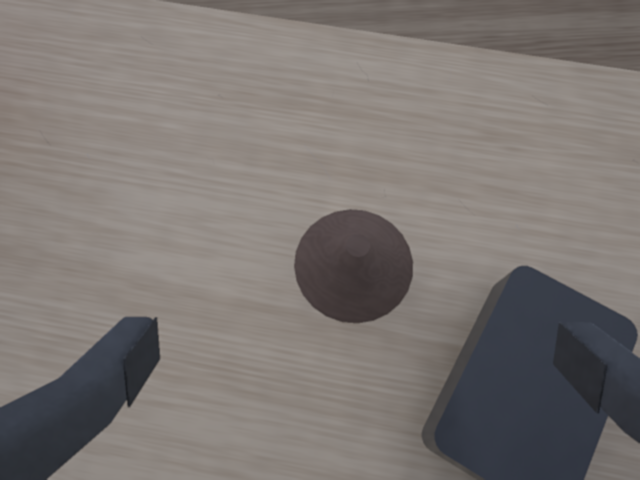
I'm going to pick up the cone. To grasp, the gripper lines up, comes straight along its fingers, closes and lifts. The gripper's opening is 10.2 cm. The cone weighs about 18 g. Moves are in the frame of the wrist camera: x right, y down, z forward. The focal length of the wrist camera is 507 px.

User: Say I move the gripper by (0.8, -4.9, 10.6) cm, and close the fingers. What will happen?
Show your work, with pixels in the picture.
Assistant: Open fingertips: (249, 189) and (468, 191)
Their height above the table: 2.6 cm
Way in: clear.
Between the pads: nothing. They close 1.0 cm to the side of it.
Answer: The fingers miss it, and close on air.
